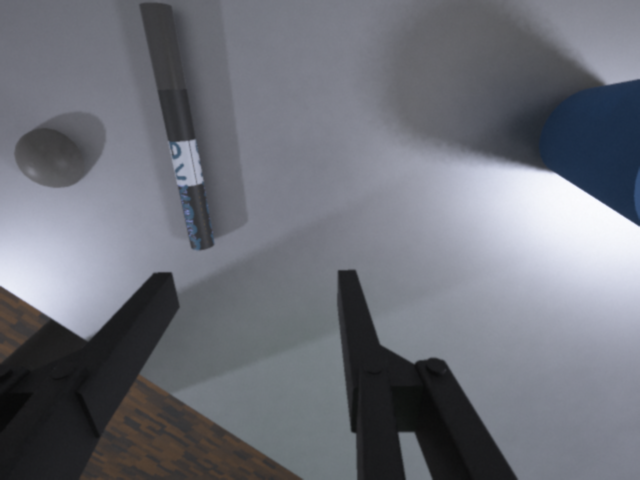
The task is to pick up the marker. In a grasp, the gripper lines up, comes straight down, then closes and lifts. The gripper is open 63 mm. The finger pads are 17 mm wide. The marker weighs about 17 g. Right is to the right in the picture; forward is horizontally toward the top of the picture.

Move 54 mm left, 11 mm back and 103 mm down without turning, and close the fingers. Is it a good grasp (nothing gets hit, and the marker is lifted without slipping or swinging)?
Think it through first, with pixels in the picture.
Open fingertips: (157, 220) and (249, 219)
Their height above the table: 6 mm
Way in: clear.
The fingers overlap it by 10 mm from their tips.
Width at the pads: 16 mm
Once gripped, the pads press on it head-on.
Weight: about 17 g
Center of mass: (182, 142), 52 mm horizontally from the middle of where it's gripped
The pads can hold that.
Answer: Yes.

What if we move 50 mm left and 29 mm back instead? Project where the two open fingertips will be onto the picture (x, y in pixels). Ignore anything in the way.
(71, 348) and (220, 346)

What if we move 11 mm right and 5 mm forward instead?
(201, 278) and (365, 276)
